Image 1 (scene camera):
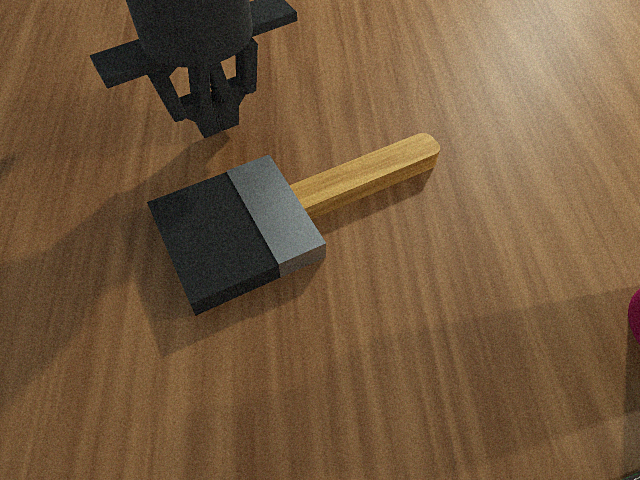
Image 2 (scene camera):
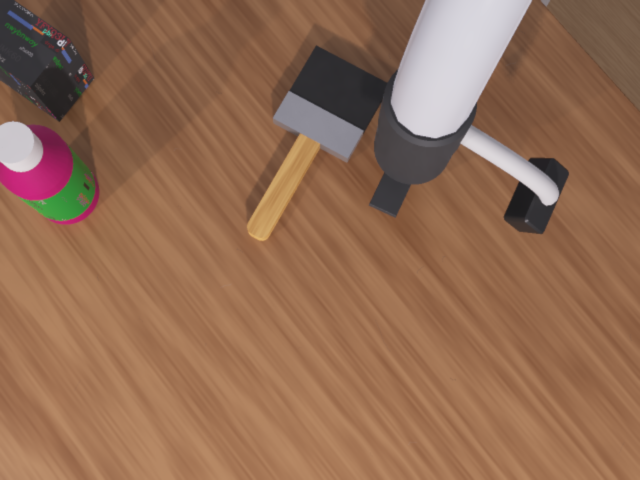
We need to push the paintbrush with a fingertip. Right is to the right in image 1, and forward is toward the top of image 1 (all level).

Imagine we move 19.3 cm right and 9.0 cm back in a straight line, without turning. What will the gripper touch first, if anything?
The paintbrush
